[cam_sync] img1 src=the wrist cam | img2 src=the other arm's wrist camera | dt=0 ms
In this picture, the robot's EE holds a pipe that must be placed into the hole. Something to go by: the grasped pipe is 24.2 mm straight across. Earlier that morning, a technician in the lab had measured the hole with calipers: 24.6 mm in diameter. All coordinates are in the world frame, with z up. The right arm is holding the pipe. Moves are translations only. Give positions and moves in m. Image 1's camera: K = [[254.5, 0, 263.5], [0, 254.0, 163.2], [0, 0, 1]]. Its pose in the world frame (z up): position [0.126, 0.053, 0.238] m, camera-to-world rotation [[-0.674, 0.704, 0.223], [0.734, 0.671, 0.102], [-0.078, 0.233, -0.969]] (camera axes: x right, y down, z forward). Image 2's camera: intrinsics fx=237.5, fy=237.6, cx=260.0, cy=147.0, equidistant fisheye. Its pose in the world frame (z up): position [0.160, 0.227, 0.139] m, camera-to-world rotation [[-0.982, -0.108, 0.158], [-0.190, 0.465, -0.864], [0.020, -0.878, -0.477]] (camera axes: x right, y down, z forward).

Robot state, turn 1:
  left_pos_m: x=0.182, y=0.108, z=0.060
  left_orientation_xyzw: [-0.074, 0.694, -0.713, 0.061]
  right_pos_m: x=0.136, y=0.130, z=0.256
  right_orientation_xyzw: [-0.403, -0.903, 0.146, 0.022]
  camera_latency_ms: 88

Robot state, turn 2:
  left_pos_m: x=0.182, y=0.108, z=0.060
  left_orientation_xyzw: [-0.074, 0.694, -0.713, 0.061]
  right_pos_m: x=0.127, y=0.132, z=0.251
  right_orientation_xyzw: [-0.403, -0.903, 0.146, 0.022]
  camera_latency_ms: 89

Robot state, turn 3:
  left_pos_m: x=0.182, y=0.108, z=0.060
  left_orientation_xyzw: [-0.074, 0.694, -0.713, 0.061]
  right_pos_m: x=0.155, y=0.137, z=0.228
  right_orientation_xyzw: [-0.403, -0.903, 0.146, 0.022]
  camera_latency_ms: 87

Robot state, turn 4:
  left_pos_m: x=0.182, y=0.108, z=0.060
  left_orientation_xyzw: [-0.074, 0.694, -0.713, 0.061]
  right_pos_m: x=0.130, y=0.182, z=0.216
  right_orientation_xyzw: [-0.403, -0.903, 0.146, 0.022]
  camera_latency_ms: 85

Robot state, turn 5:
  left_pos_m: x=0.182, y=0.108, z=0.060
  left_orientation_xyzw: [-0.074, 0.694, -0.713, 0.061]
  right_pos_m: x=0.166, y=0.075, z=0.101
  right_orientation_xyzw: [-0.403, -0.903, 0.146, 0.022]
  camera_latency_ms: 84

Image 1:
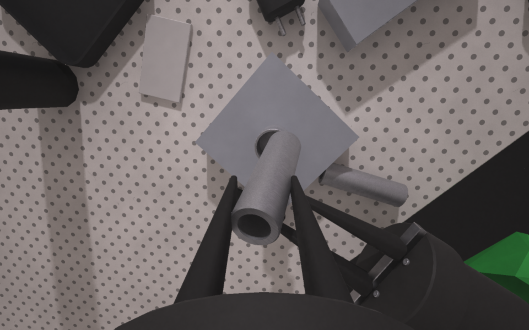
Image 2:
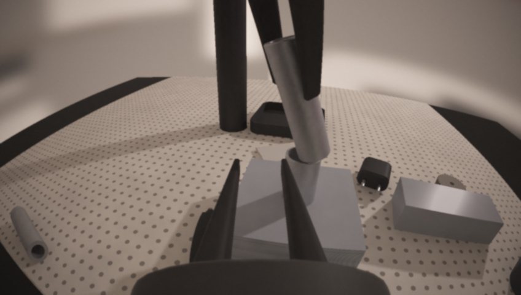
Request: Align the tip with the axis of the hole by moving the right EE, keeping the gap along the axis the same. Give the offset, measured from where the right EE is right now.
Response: x=0.007, y=-0.005, z=0.000
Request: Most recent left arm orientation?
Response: [-0.074, 0.694, -0.713, 0.061]
